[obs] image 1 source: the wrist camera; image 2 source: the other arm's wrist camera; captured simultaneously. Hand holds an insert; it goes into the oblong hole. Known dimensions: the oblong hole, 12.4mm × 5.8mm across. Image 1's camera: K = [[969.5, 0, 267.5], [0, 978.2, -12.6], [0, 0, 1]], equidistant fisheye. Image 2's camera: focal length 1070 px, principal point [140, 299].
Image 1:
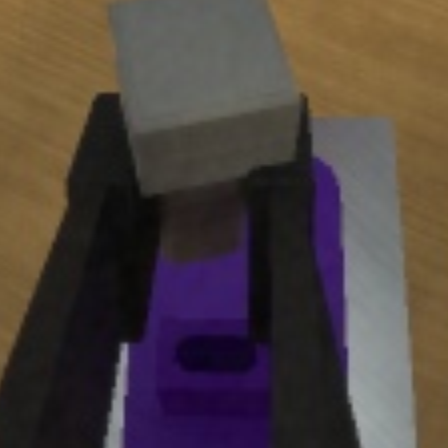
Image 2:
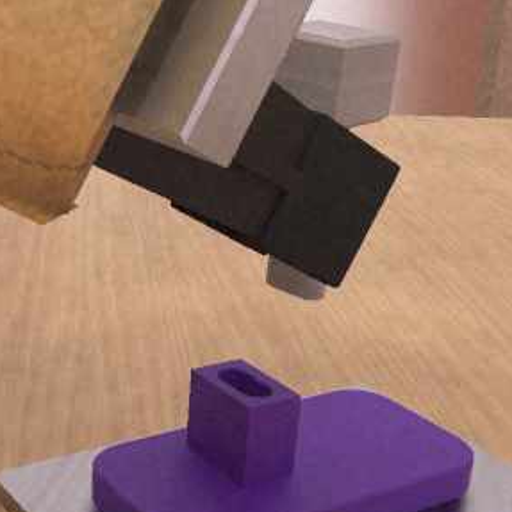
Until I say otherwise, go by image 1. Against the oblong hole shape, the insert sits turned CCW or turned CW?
CCW
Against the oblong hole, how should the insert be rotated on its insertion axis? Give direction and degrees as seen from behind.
Clockwise 15.3°
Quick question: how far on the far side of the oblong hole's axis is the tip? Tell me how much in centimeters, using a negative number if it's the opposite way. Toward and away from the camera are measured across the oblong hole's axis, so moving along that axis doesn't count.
1.08
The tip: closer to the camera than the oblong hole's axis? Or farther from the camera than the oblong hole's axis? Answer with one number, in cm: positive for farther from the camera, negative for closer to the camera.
1.08
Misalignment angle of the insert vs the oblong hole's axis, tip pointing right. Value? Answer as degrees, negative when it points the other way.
-3.1
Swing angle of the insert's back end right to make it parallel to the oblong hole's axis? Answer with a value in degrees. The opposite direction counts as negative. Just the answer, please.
-3.1
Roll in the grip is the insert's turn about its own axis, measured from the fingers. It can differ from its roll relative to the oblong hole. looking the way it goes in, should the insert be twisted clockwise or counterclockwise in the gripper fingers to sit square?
clockwise
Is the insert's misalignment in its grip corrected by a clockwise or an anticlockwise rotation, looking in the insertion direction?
Clockwise
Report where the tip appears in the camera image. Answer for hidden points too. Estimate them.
[201, 244]
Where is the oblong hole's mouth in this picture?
[216, 353]
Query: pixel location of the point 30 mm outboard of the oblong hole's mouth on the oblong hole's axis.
[204, 272]
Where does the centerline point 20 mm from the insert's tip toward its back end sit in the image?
[200, 173]
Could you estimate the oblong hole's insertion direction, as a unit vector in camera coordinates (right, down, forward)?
[0.00, 0.65, 0.76]
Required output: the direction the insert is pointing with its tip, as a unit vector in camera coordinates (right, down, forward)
[-0.05, 0.65, 0.76]
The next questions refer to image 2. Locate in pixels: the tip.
[294, 290]
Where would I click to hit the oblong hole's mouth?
[244, 382]
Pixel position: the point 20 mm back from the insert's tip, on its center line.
[309, 182]
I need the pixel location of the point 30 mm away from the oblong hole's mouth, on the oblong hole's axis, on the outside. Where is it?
[259, 220]
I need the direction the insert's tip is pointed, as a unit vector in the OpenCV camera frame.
[-0.07, 0.92, 0.39]
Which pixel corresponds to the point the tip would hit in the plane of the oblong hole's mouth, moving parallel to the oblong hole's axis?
[286, 368]
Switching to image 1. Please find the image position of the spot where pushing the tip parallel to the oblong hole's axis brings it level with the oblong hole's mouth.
[207, 287]
